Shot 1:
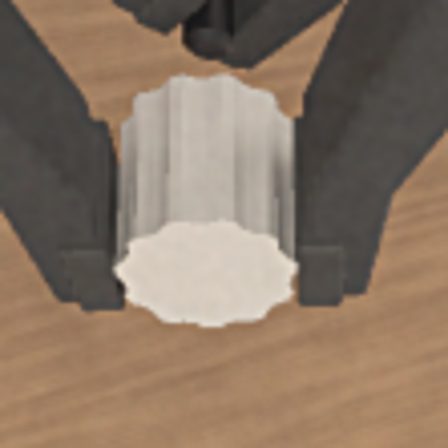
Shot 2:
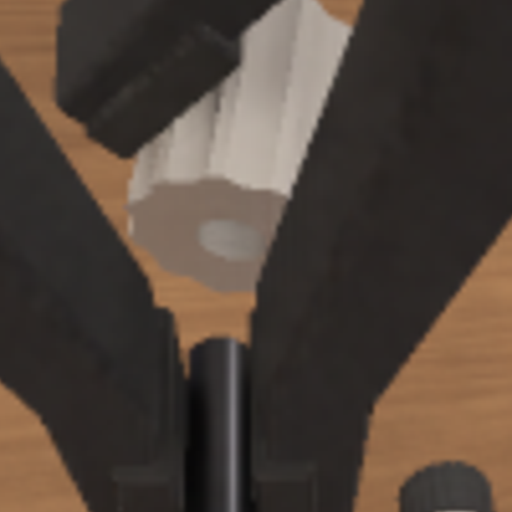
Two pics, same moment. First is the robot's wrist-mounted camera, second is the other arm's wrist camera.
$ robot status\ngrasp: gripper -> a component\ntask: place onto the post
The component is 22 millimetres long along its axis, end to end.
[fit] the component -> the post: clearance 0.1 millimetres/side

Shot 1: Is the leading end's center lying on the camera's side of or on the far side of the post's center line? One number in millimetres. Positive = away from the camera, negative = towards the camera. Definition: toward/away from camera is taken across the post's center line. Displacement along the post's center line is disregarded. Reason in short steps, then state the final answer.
Shot 1: leading end at (208, 134), post at (208, 51)
Shot 2: leading end at (231, 239), post at (221, 349)
Let g be the gap along the axis, d the offset away from shot 1's camera, and s the offset to the right in shot 1
s ≈ -0.1 mm
In shot 1 it looks 10.3 mm out along the axis: 0.86 g + 0.51 d = 10.3
In shot 2 it looks 10.9 mm out along the axis: 0.79 g - 0.49 d + 0.38 s = 10.9
Solving: g = 12.9 mm, d = -1.5 mm
=> -1.5

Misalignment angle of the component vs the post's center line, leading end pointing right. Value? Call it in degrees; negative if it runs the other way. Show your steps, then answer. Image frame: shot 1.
Leading end at (208, 134)
20 mm back along its center line: (207, 260)
If it were straight, that would be at (209, 280)
The difference has a component of 2.4 px left
At about 8.17 px/mm, that's 2.4 / 8.17 = 0.3 mm
Its back end leans asin(0.3 / 20) = 1° that way, so its leading end points right
=> 1

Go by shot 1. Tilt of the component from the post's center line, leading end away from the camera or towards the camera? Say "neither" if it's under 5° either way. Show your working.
If it were straight, the component would be seen about 62° from end-on
It's seen about 49° from end-on
Its back end leans 62 - 49 = 13° towards the camera, so its leading end points away from the camera
=> away
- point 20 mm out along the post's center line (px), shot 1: (209, 190)
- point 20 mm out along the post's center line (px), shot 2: (221, 193)
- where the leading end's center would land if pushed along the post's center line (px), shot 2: (231, 342)
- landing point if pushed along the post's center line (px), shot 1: (207, 44)

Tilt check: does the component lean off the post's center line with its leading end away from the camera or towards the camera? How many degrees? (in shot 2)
10° away

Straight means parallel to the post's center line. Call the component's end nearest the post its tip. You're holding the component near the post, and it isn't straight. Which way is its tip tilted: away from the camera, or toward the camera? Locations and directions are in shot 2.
away

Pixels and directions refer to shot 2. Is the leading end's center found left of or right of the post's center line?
right
